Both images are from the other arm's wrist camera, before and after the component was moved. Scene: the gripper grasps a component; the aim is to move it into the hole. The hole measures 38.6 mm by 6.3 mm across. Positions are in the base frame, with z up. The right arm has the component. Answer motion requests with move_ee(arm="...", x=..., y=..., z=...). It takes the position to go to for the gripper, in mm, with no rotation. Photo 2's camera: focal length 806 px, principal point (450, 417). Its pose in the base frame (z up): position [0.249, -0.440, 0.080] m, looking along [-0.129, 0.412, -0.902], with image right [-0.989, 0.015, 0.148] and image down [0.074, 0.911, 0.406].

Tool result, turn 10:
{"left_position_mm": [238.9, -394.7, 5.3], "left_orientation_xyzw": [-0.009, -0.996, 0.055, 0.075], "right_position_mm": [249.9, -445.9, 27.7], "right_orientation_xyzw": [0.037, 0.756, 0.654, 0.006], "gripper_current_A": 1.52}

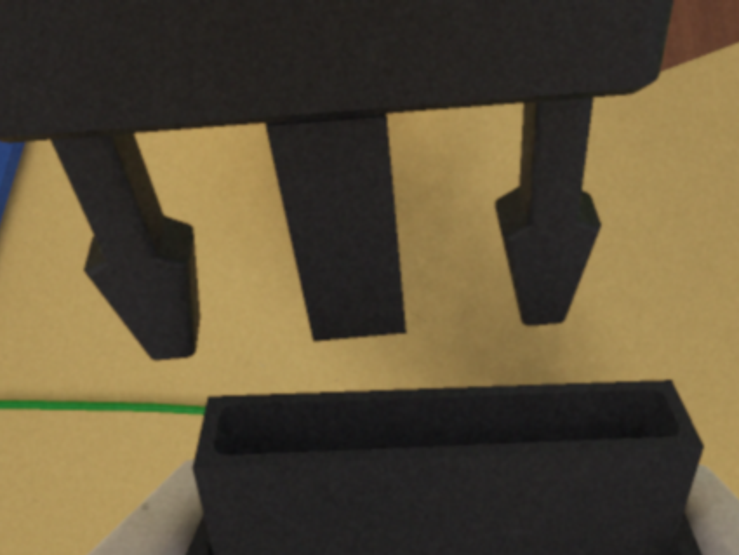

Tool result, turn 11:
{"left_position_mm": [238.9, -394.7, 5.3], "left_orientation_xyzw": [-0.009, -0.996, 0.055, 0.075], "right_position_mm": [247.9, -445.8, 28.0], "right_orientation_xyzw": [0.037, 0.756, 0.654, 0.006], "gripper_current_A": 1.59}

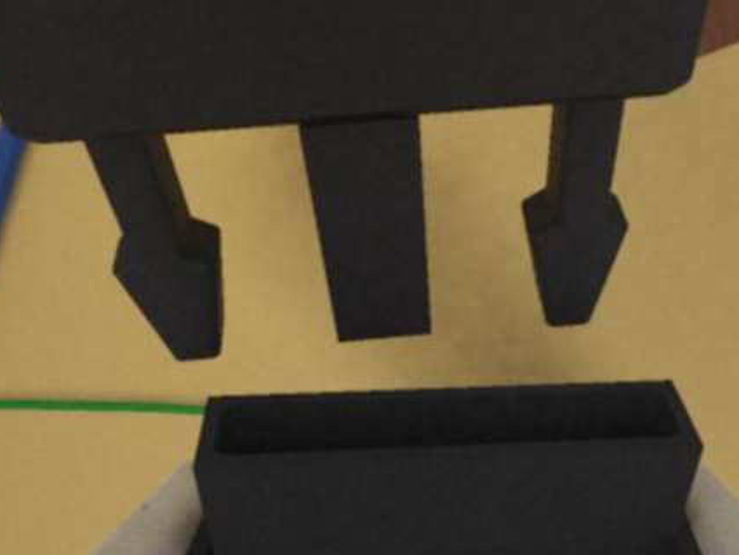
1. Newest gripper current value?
1.59 A
